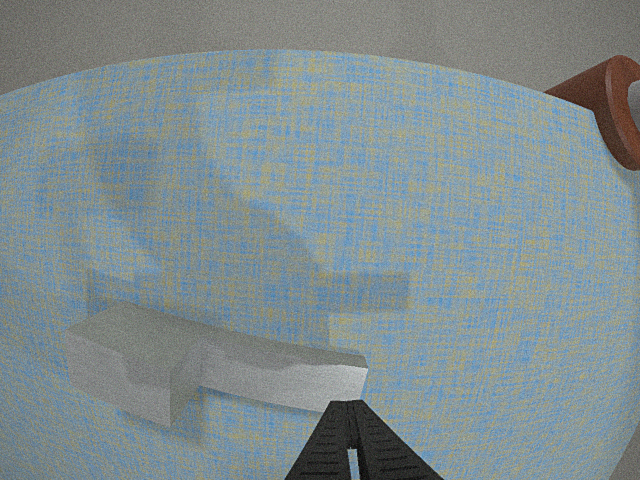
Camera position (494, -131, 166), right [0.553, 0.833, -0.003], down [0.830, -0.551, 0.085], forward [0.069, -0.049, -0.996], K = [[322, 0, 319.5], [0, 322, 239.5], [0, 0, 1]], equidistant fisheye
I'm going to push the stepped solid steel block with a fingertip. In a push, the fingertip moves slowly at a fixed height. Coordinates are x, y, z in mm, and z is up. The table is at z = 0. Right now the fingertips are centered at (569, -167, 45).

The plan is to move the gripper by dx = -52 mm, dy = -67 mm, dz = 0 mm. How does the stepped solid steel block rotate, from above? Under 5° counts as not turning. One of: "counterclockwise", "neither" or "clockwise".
neither
